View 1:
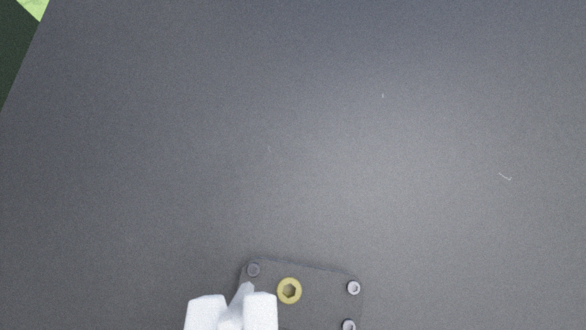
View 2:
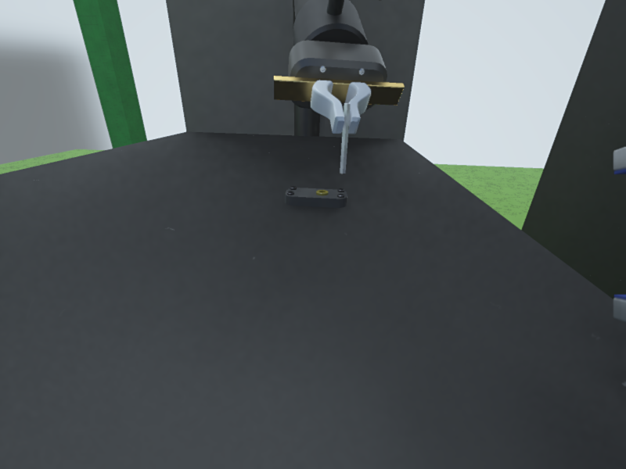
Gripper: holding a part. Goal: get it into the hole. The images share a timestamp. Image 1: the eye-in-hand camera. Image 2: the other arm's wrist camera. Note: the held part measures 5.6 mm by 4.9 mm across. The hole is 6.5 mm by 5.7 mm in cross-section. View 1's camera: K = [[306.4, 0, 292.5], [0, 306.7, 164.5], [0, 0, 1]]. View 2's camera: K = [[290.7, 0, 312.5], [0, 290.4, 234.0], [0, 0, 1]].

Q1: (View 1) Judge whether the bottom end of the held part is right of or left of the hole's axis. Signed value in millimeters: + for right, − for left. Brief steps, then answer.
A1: Tip at (247, 288), hole at (289, 290)
Gap along the axis ≈ 17.9 mm
Pushed straight in, it lands at (250, 282)
Its miss has a component of 39.1 px left
Scale that way ≈ 2.28 px/mm
Offset = 39.1 / 2.28 = 17.1 mm
So: -17.1
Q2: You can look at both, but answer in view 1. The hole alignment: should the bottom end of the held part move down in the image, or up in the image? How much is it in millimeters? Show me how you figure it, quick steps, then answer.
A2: Tip at (247, 288), hole at (289, 290)
Gap along the axis ≈ 17.9 mm
Pushed straight in, it lands at (250, 282)
Its miss has a component of 9.2 px up in the image
Scale that way ≈ 2.42 px/mm
Offset = 9.2 / 2.42 = 3.8 mm
So: 3.8 mm down
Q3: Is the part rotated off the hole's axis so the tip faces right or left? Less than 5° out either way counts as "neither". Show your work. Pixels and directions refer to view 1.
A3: Tip at (247, 288)
50 mm back along its center line: (231, 326)
If it were straight, that would be at (231, 326)
The difference has a component of 0.0 px right
At about 4.53 px/mm, that's 0.0 / 4.53 = 0.0 mm
Its rear end leans asin(0.0 / 50) = 0° that way
So: neither
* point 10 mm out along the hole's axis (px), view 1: (290, 295)
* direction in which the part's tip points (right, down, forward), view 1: [-0.07, 0.23, 0.97]
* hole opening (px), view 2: (322, 191)
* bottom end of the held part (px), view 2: (342, 173)
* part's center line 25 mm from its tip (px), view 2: (344, 144)
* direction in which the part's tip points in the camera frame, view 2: [-0.02, 0.90, 0.43]
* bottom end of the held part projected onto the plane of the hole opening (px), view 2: (341, 192)
